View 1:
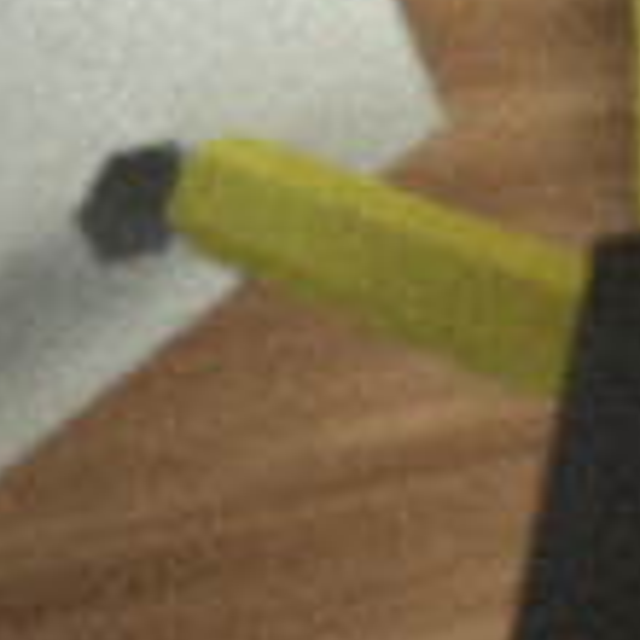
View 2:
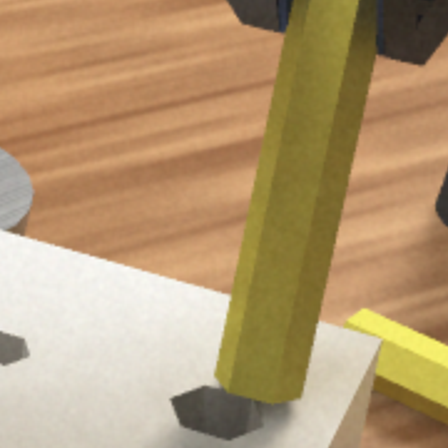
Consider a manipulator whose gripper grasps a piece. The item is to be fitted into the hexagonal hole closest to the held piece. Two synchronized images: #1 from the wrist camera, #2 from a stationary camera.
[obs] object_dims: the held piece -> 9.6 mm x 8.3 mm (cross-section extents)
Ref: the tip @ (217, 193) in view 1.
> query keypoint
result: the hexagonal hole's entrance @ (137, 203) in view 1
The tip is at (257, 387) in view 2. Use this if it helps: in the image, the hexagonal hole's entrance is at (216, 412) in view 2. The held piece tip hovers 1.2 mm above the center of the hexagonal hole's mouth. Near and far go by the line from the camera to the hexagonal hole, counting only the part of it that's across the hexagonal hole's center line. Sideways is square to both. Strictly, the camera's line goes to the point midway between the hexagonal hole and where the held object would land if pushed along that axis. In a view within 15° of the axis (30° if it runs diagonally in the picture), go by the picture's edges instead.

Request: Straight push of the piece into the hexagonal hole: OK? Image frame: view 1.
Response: Not yet. Swing the piece's rear end 14° down in the image and 2° closer to the camera, pivoting on its tip. Turn it 2° clockwise, as seen from its rear end. Move the piece 0.004 m down in the image and 0.004 m closer to the camera. Then slide it straight in.
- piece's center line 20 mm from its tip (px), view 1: (418, 273)
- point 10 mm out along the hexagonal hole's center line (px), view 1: (208, 267)
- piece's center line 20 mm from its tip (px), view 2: (295, 210)
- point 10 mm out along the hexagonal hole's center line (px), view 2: (231, 332)
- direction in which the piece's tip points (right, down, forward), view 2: [-0.16, 0.95, 0.27]
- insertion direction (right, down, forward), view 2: [-0.08, 0.87, 0.49]
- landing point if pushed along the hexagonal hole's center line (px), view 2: (255, 396)
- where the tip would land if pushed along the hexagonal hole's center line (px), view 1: (208, 186)
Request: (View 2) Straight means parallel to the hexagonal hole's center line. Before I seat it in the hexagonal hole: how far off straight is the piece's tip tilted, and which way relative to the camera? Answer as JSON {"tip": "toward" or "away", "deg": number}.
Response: {"tip": "toward", "deg": 14}
